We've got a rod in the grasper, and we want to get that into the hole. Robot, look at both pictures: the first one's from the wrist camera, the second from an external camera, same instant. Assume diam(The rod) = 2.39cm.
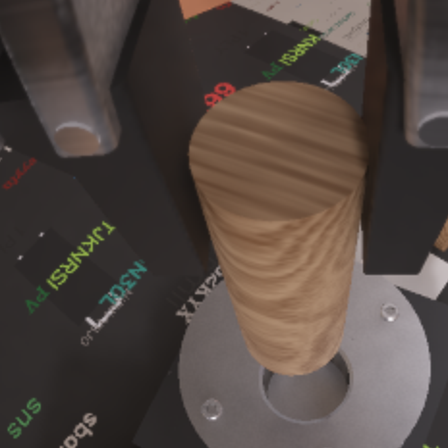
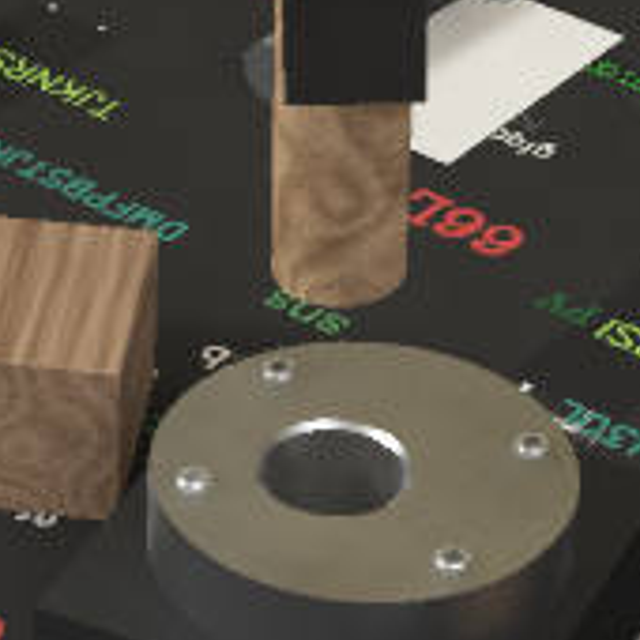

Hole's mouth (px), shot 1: (305, 377)
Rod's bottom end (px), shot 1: (293, 326)
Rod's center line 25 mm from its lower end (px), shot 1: (289, 281)
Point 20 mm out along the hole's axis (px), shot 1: (302, 355)
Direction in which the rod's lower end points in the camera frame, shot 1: [-0.05, 0.42, 0.91]
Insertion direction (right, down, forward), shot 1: [-0.02, 0.45, 0.89]
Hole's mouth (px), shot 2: (333, 467)
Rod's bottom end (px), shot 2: (338, 266)
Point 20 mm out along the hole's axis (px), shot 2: (339, 381)
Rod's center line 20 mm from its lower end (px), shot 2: (341, 174)
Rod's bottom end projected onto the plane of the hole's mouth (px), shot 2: (325, 463)
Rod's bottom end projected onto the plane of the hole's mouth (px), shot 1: (301, 382)
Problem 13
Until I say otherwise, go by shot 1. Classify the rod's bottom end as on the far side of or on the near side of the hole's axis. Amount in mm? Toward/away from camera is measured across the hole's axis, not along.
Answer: 1.3 mm to the near side
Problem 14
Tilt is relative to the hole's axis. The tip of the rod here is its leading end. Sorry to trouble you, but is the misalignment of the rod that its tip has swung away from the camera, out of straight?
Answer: Yes
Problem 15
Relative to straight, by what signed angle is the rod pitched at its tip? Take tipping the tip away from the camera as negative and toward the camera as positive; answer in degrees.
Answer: -2°
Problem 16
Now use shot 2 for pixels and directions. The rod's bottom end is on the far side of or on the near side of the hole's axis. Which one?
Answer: Far side
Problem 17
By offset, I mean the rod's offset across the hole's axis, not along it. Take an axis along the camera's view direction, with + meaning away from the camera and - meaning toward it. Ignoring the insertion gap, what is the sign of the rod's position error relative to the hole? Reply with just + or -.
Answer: +
